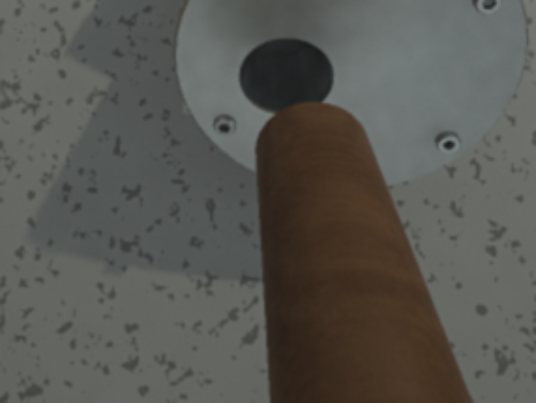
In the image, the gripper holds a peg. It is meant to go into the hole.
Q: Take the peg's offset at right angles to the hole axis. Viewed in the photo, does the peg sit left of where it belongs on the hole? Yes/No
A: No

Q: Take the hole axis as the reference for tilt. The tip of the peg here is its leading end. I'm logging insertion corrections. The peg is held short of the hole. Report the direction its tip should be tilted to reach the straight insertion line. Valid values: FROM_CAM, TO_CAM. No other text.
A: TO_CAM

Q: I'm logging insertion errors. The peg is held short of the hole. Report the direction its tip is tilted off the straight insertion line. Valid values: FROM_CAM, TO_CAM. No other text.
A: FROM_CAM

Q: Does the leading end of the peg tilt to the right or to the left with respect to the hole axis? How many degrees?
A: left, 3°

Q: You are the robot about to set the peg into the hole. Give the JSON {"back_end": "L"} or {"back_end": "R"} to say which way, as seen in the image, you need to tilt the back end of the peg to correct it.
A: {"back_end": "L"}
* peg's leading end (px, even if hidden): (310, 145)
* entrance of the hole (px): (286, 78)
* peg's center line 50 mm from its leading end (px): (366, 398)
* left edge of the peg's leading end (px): (264, 150)
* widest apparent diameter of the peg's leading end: 94 px
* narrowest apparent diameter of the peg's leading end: 79 px
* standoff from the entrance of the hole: 24.8 mm
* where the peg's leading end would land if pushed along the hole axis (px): (301, 76)
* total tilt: 7°
